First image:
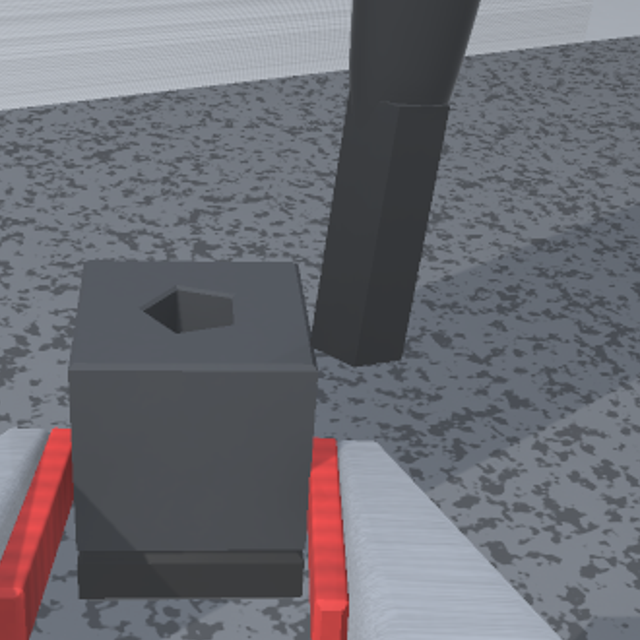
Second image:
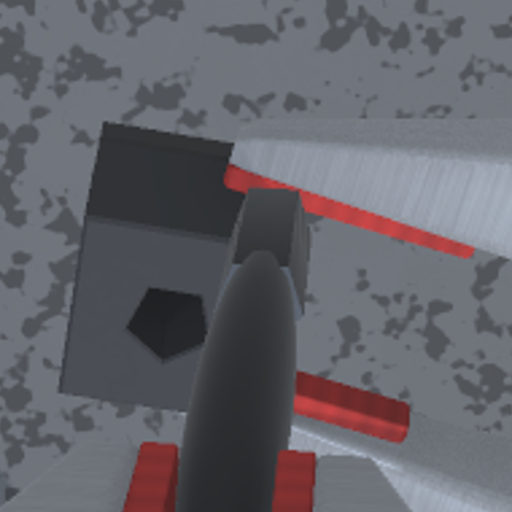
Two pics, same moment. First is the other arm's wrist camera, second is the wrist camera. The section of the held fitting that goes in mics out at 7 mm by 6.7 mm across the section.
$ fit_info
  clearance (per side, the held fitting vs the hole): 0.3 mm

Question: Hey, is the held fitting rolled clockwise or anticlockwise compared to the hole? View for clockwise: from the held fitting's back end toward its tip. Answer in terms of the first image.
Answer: Anticlockwise
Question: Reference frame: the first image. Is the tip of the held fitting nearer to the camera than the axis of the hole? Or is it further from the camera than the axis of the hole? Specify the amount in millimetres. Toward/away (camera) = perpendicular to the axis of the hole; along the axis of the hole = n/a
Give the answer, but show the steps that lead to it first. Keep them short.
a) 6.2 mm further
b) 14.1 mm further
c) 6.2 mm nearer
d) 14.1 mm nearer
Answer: The first image: tip at [355, 348], hole at [192, 308]
The second image: tip at [272, 219], hole at [169, 324]
Let g be the gap along the axis, d the offset away from the first image's camera, and s the offset to the right in the first image
s ≈ 12.9 mm
In the first image it looks -2.8 mm out along the axis: 0.88 g + 0.47 d - 0.03 s = -2.8
In the second image it looks 8.3 mm across the axis (right is positive): -0.99 d + 0.17 s = 8.3
Solving: g = 0.6 mm, d = -6.2 mm
So: c
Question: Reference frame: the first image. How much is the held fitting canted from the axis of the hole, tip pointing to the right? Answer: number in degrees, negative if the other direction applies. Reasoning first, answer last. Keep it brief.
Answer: Tip at [355, 348]
20 mm back along its center line: [400, 88]
If it were straight, that would be at [378, 93]
The difference has a component of 24.0 px to the right
At about 14.57 px/mm, that's 24.0 / 14.57 = 1.6 mm
Its back end leans asin(1.6 / 20) = 5° that way, so its tip points to the left
So: -5
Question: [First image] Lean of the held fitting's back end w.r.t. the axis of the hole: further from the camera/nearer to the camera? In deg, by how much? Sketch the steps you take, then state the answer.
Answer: If it were straight, the held fitting would be seen about 60° from end-on
It's seen about 66° from end-on
Its back end leans 66 - 60 = 6° further from the camera, so its tip points nearer to the camera
So: Further, 6°
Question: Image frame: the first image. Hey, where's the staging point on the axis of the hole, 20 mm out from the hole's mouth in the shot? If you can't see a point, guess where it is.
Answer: [195, 65]
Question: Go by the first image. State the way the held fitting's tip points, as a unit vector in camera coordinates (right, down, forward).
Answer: [-0.12, 0.89, 0.43]
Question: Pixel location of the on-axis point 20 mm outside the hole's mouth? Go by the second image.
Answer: [158, 441]
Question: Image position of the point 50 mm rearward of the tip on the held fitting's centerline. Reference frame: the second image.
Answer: [228, 485]
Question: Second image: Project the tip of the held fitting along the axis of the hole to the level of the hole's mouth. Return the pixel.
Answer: [272, 216]
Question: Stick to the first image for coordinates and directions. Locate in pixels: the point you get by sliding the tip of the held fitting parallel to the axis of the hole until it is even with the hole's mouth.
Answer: [355, 354]
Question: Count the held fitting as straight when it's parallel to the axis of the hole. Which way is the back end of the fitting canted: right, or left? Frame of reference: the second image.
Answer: It's canted left.
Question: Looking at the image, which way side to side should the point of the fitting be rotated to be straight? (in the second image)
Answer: Left
